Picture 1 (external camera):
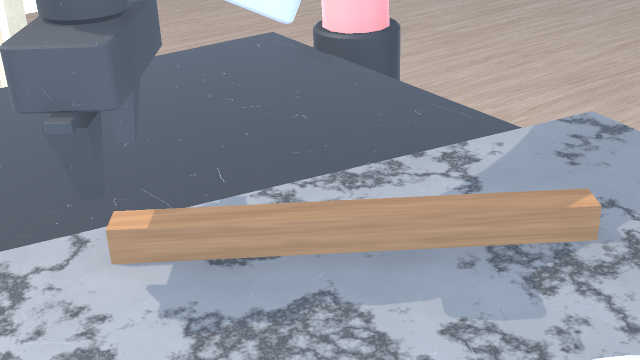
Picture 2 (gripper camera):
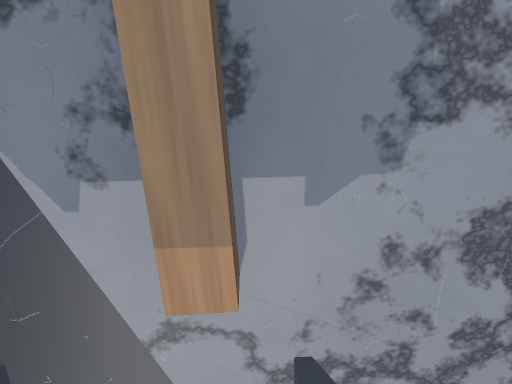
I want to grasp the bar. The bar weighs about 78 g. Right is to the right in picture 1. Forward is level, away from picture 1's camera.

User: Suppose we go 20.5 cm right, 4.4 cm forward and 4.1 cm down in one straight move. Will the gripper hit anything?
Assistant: Yes.
